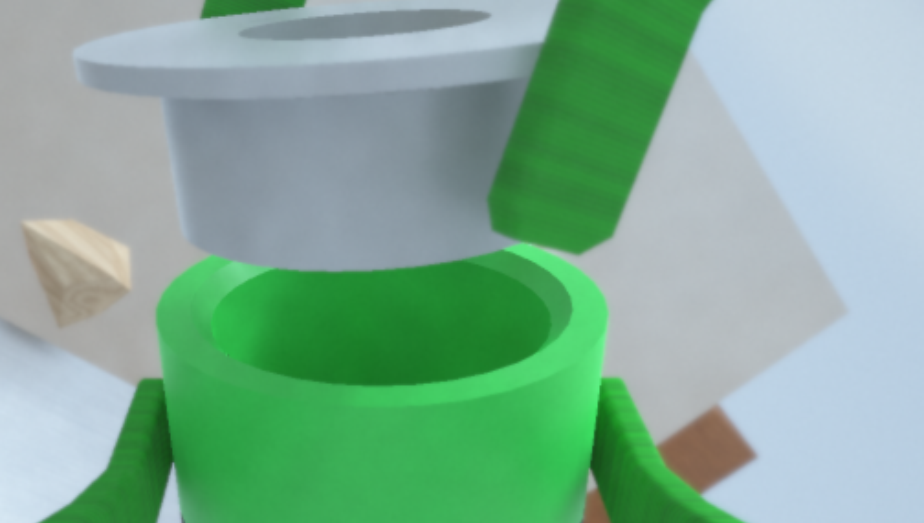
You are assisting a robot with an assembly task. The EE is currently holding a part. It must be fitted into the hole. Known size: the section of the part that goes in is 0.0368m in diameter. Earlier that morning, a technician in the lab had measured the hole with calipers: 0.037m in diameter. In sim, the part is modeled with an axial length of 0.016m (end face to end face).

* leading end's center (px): (375, 203)
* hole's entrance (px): (380, 295)
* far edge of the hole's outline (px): (379, 237)
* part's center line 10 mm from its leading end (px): (368, 96)
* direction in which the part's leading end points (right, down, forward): [0.07, 0.90, 0.43]
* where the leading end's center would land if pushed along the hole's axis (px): (375, 325)
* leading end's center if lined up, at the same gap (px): (379, 180)
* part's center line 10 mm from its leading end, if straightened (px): (374, 96)

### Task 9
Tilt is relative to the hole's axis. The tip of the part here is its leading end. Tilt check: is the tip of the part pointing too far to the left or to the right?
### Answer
right

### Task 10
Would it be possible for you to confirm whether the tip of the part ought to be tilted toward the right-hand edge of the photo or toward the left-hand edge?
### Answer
It ought to be tilted toward the left-hand edge.

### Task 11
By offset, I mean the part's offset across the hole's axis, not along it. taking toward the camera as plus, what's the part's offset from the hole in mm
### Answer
+7.8 mm

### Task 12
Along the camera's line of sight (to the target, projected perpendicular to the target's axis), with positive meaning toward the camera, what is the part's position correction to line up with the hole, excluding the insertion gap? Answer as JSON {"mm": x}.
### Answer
{"mm": -7.8}

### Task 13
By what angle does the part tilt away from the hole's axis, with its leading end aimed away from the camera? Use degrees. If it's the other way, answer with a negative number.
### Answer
-1.7

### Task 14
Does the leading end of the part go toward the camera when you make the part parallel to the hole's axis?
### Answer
no

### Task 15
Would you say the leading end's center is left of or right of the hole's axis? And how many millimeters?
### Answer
0.5 mm left
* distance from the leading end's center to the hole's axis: 7.8 mm
